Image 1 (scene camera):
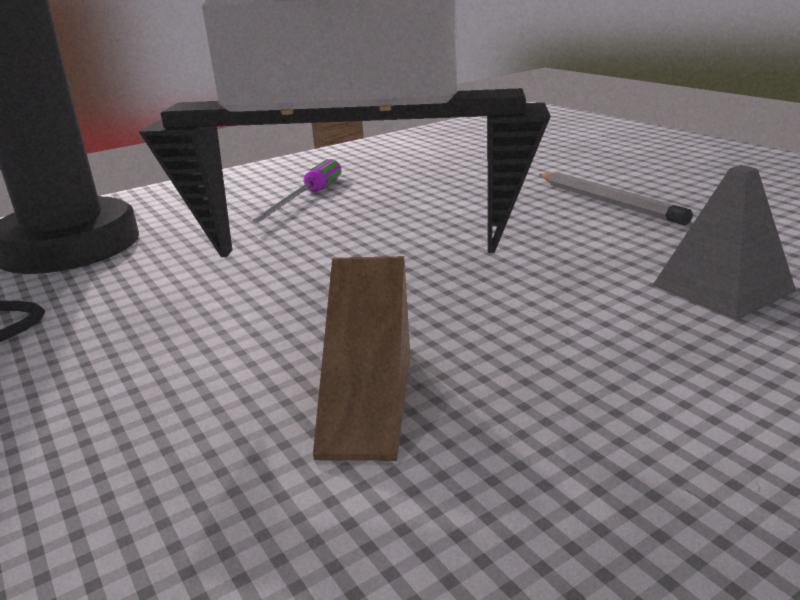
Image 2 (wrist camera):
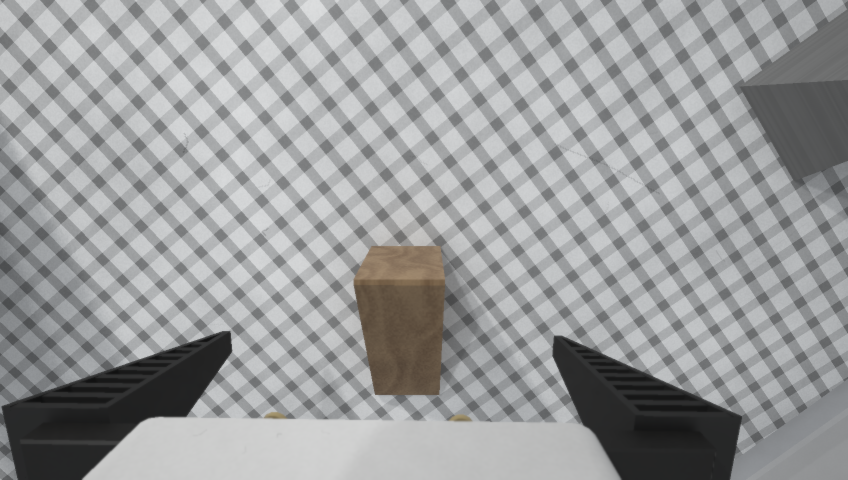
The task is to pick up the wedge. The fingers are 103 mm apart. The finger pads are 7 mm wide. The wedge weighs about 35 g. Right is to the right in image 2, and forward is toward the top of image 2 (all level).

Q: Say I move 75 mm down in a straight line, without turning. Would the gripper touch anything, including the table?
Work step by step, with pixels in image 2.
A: Path of the gripper's tip: (392, 343) to (403, 274)
Height above the table: 59 mm to -15 mm
After 60 mm, a finger hits the table at (521, 278).
Answer: Yes.
